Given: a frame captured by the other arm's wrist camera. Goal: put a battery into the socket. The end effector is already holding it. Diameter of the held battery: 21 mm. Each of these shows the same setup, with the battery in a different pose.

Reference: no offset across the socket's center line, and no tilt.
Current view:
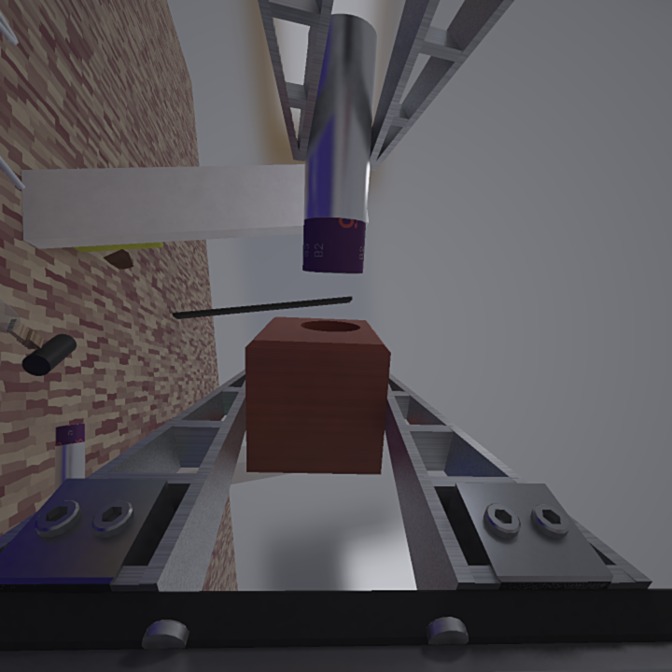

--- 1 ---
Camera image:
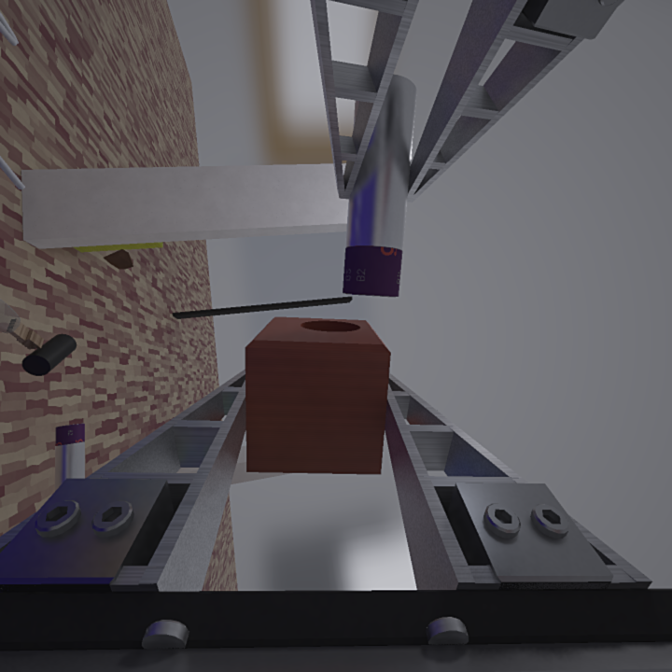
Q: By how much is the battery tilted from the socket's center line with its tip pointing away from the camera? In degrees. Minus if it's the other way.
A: -4
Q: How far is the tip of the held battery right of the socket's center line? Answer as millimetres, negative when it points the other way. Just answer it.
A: 14

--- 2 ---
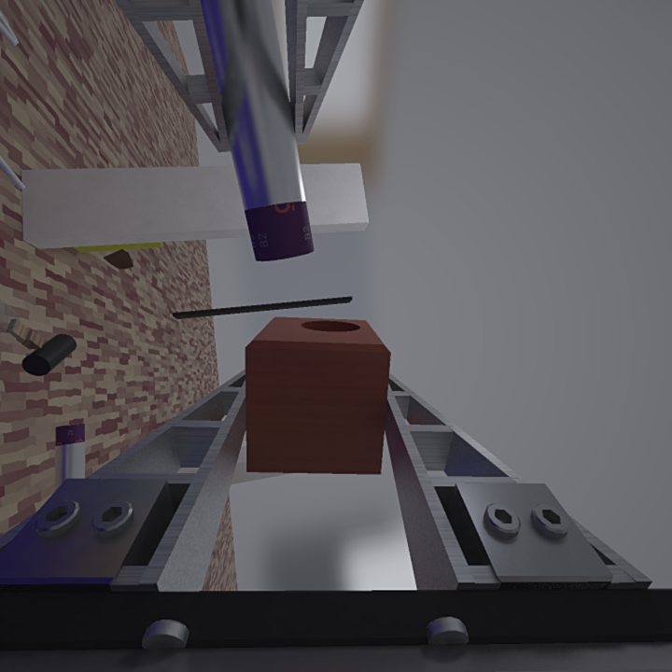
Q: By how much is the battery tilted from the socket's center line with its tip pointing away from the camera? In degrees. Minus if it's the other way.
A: 7
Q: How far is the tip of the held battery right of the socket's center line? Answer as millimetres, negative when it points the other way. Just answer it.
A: -17

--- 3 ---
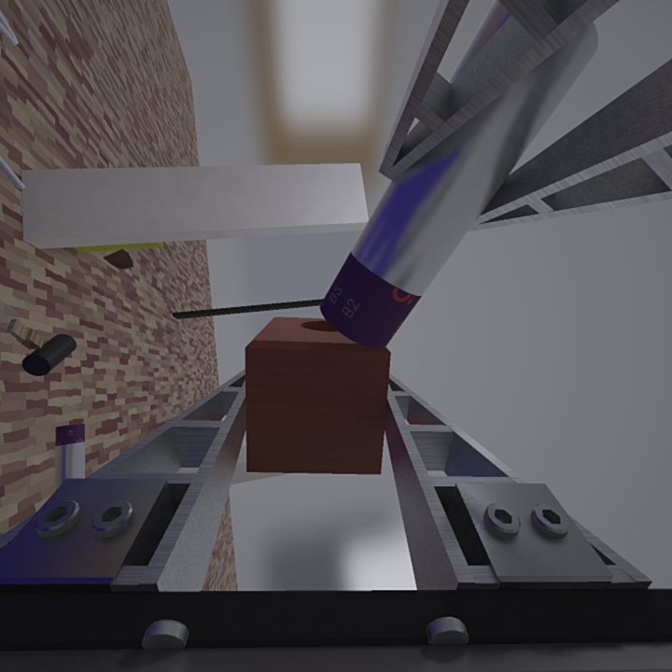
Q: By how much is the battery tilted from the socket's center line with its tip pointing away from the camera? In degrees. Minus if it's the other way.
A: 14
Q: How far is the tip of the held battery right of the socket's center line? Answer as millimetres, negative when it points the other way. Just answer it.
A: 7

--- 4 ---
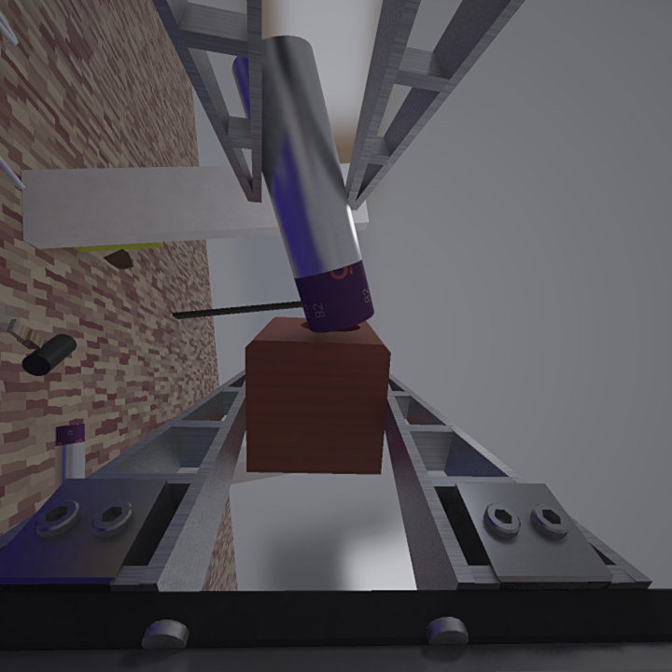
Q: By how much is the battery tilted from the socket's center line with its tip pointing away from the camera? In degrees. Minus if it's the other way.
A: 5
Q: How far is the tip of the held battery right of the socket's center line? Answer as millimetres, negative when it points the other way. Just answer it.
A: 4

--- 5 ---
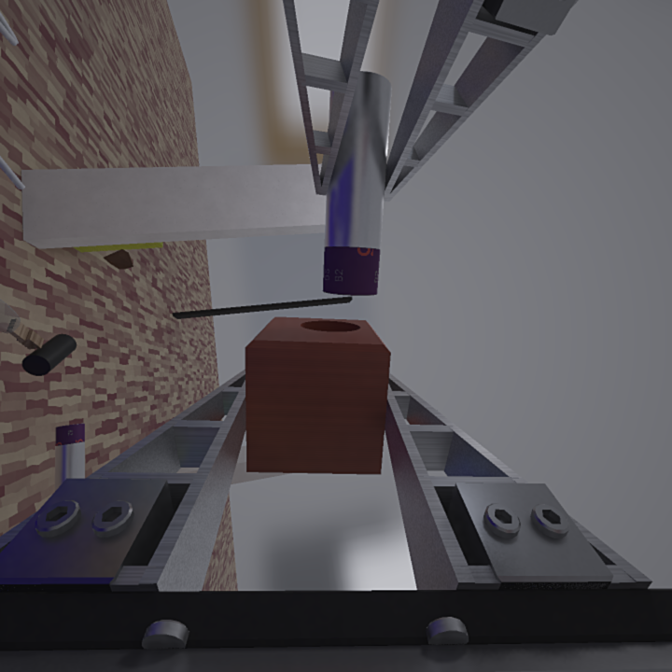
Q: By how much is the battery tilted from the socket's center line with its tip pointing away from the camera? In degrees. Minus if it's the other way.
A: 0
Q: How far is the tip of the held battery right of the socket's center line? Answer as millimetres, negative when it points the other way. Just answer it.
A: 7

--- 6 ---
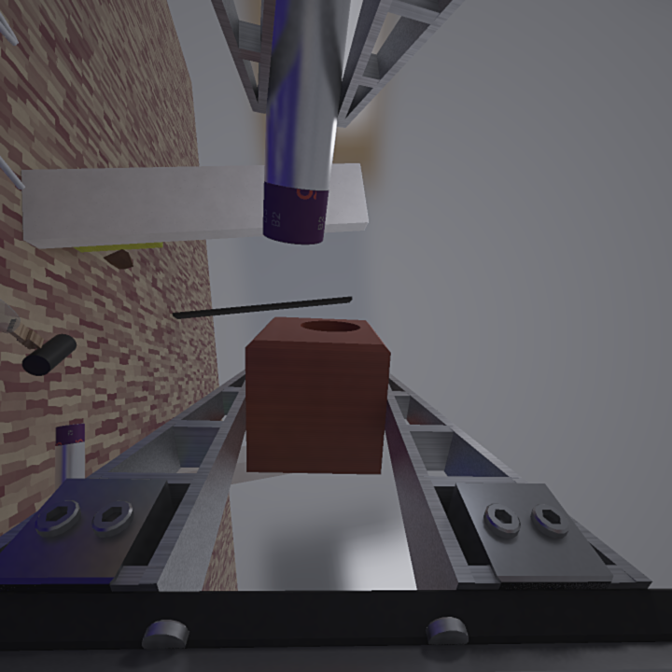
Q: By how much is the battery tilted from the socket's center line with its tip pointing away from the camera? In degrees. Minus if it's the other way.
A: 17
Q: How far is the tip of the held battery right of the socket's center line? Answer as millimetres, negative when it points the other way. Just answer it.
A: -14

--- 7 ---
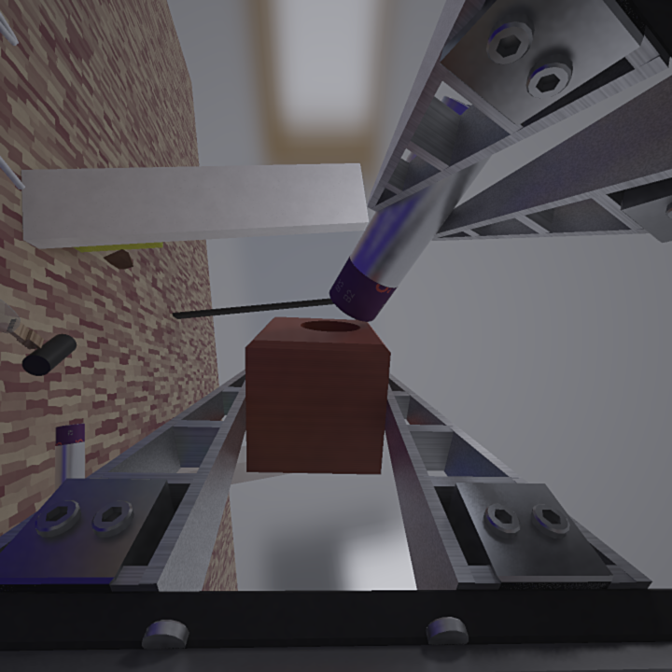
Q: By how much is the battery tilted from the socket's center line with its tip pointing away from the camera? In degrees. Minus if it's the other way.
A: 23
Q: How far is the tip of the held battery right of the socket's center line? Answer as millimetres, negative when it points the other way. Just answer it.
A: 8
